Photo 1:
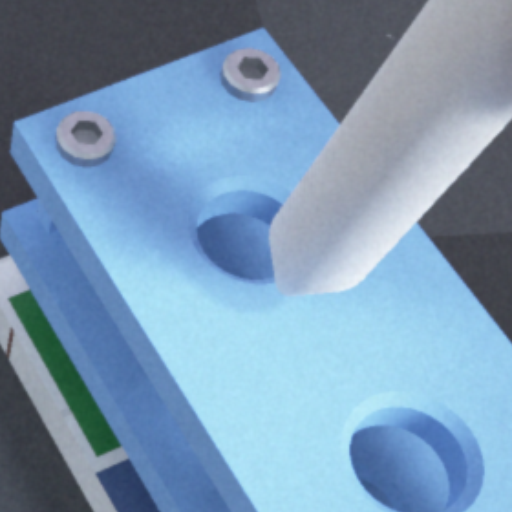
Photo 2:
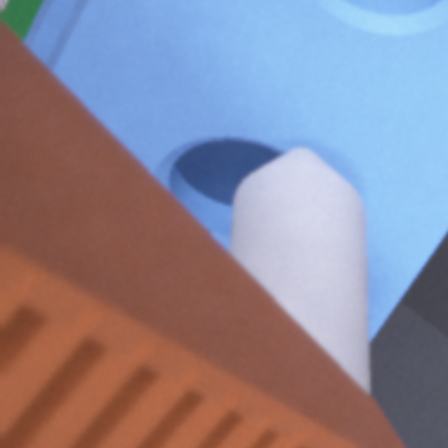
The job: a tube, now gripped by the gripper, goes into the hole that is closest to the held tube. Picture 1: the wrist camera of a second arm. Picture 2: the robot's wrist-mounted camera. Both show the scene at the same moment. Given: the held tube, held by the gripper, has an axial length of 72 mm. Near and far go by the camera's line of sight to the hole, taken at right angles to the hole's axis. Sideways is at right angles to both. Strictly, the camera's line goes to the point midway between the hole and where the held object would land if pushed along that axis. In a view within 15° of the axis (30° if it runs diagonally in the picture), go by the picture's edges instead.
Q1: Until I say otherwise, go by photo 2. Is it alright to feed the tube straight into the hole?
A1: Not yet. Swing the tube's rear end 6 degrees away from the viewer, pivoting on its tip. Shift the tube 4 mm to the left and 7 mm away from the viewer. Then slide it straight in.
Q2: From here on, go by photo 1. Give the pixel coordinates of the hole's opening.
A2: (252, 228)
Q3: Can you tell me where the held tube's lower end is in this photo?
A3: (287, 285)
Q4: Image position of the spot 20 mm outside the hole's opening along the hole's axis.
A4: (307, 107)
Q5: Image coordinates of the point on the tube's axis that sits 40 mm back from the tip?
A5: (493, 32)
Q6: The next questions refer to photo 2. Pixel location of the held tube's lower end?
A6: (302, 160)
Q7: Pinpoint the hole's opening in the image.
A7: (240, 198)
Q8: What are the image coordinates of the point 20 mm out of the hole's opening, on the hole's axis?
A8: (230, 353)
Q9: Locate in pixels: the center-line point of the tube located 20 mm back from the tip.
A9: (298, 295)
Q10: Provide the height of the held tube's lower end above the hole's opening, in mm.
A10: 3 mm
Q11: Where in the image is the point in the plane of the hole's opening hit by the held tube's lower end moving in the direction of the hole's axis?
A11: (303, 142)
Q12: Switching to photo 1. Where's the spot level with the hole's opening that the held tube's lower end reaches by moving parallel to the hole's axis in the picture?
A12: (280, 298)
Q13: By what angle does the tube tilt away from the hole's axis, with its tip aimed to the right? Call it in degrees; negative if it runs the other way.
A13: -6
